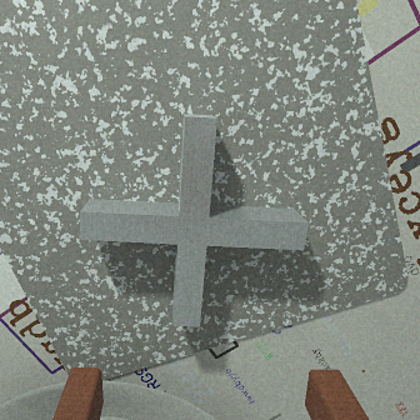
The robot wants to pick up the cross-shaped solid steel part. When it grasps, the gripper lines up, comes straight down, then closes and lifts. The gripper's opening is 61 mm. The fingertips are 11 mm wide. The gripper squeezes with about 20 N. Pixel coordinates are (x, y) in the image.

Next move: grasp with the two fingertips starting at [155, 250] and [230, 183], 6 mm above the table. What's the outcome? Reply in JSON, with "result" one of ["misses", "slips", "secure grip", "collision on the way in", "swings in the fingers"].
{"result": "secure grip"}
